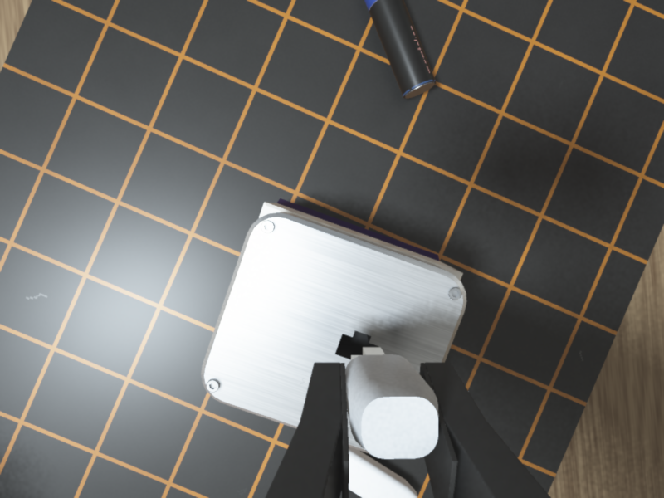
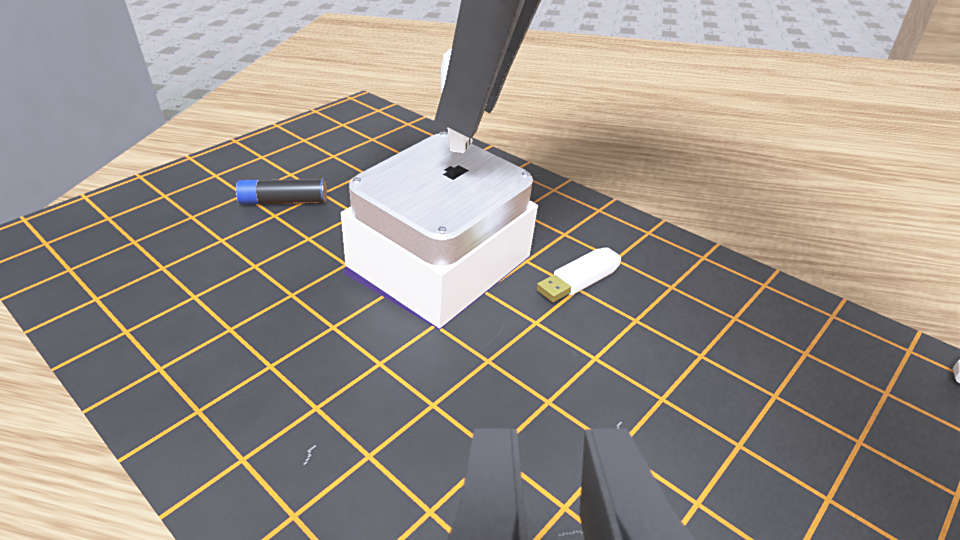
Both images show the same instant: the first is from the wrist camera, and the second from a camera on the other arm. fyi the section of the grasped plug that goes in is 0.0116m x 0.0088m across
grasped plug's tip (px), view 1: [371, 366]
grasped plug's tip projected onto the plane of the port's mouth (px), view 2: [460, 169]
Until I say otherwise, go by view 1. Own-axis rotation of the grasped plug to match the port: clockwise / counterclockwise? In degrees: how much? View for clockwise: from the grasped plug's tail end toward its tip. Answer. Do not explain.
clockwise, 20 degrees
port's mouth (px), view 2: [455, 172]
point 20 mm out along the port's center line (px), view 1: [361, 374]
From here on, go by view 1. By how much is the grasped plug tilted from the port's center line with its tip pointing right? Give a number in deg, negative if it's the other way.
-3
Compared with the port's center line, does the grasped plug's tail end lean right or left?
right
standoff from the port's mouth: 12.2 mm
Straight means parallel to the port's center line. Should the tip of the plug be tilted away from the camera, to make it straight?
No
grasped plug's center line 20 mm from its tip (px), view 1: [381, 388]
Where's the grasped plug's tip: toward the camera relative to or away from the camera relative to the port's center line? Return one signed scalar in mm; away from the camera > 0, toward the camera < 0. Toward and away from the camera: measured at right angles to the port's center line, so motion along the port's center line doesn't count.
1.5
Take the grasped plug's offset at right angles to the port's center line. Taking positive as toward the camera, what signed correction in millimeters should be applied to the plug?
+1.5 mm
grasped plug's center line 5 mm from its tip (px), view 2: [461, 137]
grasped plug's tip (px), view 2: [461, 147]
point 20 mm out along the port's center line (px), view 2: [458, 135]
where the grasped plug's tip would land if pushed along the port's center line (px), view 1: [368, 352]
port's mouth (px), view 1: [356, 350]
